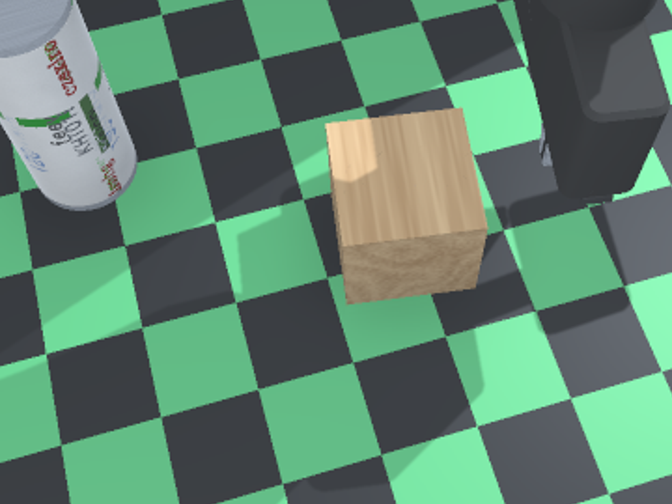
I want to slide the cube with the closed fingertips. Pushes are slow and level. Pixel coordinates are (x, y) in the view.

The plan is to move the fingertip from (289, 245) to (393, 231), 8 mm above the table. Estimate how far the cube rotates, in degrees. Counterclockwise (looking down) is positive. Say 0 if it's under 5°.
0

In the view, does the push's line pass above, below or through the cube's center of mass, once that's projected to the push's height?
Through it

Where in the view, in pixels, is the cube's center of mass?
(402, 208)

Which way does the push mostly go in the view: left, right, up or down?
right
